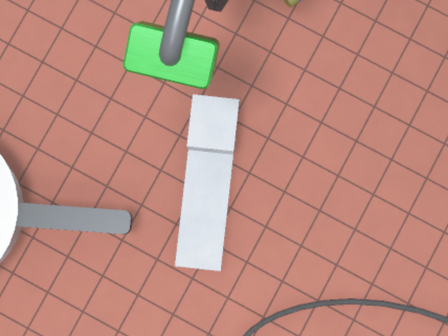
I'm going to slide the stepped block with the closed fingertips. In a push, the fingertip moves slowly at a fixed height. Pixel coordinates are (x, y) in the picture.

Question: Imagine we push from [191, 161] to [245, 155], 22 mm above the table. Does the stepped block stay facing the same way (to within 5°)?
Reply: Yes.

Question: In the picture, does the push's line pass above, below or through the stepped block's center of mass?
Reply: Through it

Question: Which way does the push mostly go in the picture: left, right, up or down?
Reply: right
